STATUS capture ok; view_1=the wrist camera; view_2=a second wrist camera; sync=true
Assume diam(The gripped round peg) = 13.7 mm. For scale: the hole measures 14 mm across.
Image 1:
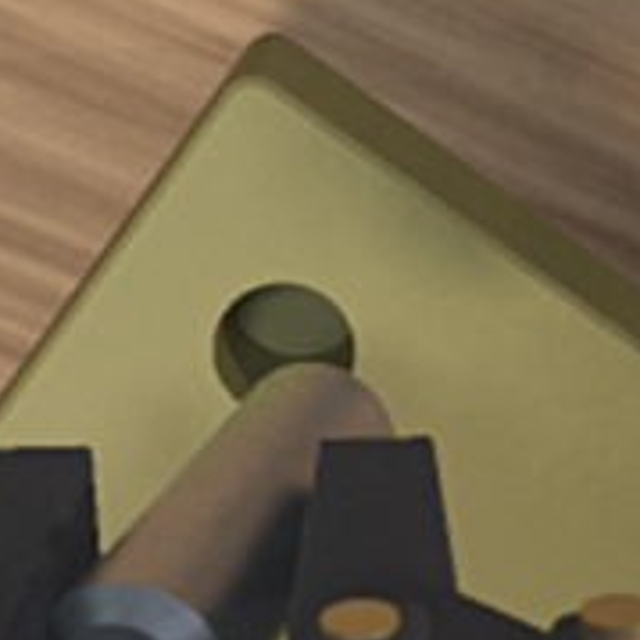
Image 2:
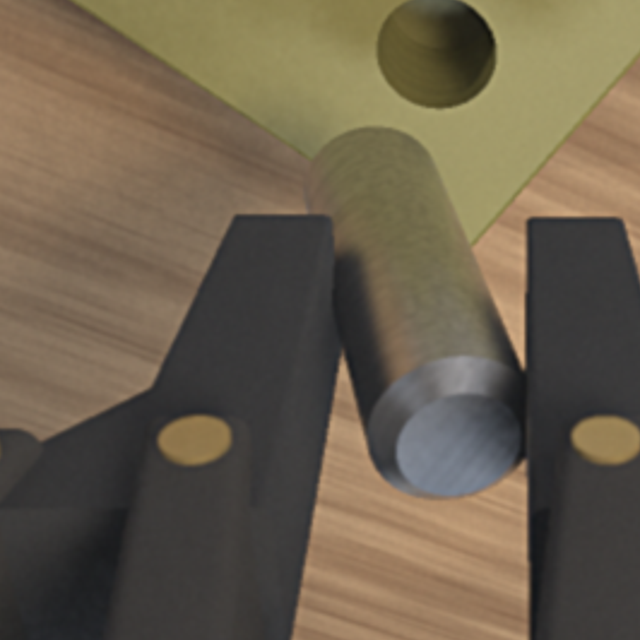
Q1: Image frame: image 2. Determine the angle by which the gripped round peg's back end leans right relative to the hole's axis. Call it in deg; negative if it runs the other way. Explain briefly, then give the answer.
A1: Tip at (369, 180)
30 mm back along its center line: (422, 335)
If it were straight, that would be at (341, 341)
The difference has a component of 79.1 px right
At about 11.87 px/mm, that's 79.1 / 11.87 = 6.7 mm
Its back end leans asin(6.7 / 30) = 13° that way, so its tip points left
Final answer: 13
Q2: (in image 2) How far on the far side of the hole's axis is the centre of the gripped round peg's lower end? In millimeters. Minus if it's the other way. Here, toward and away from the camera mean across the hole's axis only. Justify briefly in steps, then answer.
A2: Image 2: tip at (369, 180), hole at (436, 53)
Image 1: tip at (324, 431), hole at (284, 351)
Let g be the gap along the axis, d the offset away from image 2's camera, and s the offset to the right in image 2
s ≈ -5.3 mm
In image 2 it looks 13.4 mm out along the axis: 0.38 g + 0.93 d + 0.04 s = 13.4
In image 1 it looks 5.7 mm out along the axis: 0.34 g - 0.93 d + 0.1 s = 5.7
Solving: g = 27.6 mm, d = 3.4 mm
Final answer: 3.4
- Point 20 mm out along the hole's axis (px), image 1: (265, 426)
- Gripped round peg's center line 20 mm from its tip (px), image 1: (249, 527)
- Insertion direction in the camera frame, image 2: [-0.04, -0.56, 0.82]
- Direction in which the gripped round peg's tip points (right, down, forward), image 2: [-0.27, -0.55, 0.79]
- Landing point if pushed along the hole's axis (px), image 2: (387, 72)
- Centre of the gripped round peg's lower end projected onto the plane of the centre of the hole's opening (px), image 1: (342, 325)
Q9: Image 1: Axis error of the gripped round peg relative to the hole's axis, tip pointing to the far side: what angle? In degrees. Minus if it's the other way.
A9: -3
